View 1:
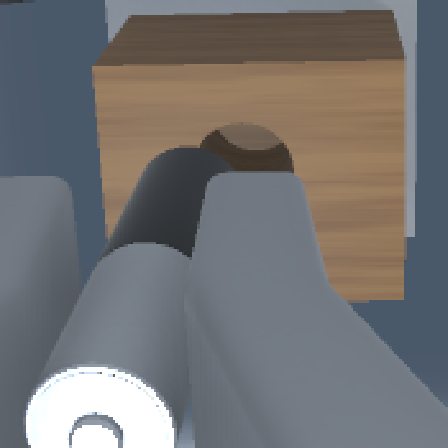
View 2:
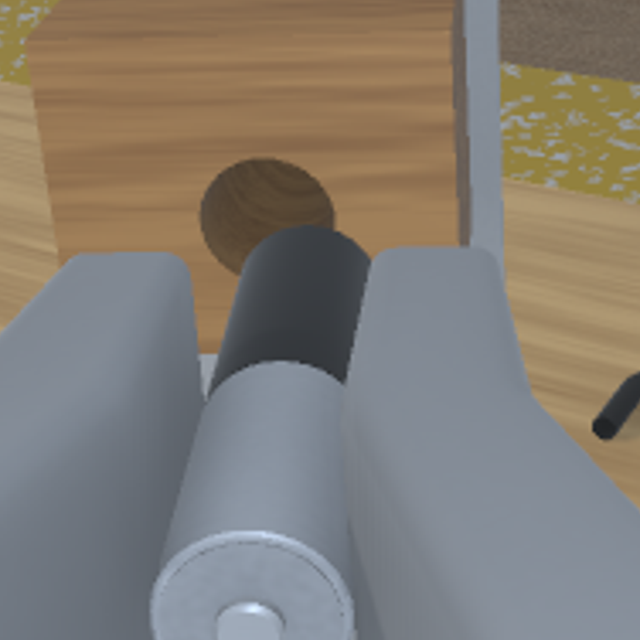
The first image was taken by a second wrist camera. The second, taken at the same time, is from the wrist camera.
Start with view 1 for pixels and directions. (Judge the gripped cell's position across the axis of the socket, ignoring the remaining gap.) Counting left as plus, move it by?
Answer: -4.6 mm
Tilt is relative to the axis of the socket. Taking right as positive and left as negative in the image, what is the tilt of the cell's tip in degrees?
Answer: 2°
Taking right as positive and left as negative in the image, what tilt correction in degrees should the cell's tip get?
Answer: -2°
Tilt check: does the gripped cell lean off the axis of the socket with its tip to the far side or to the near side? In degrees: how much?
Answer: near side, 3°
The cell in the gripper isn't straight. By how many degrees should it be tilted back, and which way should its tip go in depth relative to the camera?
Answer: 3°, tip away from the camera
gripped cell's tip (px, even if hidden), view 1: (191, 194)
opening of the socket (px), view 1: (243, 171)
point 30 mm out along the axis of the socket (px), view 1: (222, 280)
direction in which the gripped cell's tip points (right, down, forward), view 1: [0.07, -0.40, 0.91]
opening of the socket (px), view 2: (267, 222)
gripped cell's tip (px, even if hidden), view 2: (310, 289)
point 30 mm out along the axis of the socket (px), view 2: (205, 406)
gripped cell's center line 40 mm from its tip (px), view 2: (258, 580)
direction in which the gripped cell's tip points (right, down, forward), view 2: [-0.02, -0.42, 0.91]
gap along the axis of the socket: 10.4 mm
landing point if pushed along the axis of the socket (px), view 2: (324, 233)
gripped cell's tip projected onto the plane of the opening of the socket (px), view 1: (200, 163)
